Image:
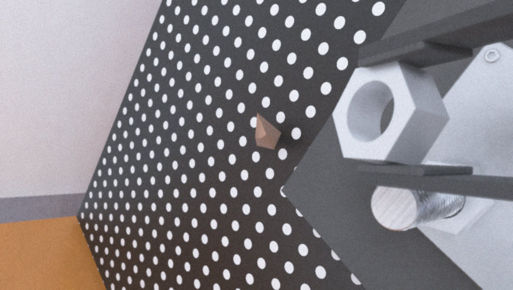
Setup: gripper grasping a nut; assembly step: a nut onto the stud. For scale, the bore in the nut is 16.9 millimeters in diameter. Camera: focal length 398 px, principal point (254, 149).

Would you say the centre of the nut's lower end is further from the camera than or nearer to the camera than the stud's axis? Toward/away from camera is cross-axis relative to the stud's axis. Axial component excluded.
nearer
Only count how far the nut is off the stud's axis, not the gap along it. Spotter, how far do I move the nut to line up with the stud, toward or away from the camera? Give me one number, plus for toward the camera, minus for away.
-7.6 mm
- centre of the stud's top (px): (393, 205)
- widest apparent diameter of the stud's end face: 48 px
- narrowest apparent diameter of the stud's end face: 43 px
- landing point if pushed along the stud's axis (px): (413, 122)
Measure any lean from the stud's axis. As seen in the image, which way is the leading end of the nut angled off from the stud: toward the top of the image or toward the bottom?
bottom
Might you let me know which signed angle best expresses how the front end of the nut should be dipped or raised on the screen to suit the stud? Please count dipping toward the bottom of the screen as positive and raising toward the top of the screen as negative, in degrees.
-8°
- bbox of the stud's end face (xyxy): [371, 182, 416, 229]
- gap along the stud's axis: 7.5 mm
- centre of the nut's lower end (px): (403, 120)
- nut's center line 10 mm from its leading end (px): (378, 113)
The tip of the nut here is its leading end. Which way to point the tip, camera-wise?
Away from the camera.
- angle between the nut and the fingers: 86°
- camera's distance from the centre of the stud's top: 13.2 cm
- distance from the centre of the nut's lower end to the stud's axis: 26.4 mm
